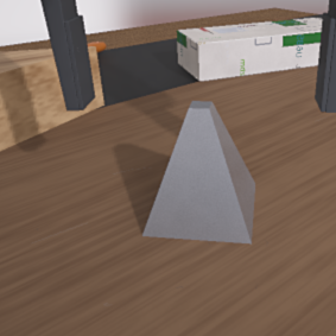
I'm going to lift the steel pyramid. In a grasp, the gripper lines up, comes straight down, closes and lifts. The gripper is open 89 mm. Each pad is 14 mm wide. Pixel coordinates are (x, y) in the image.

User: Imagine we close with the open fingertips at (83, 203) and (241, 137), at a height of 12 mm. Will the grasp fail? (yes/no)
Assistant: yes
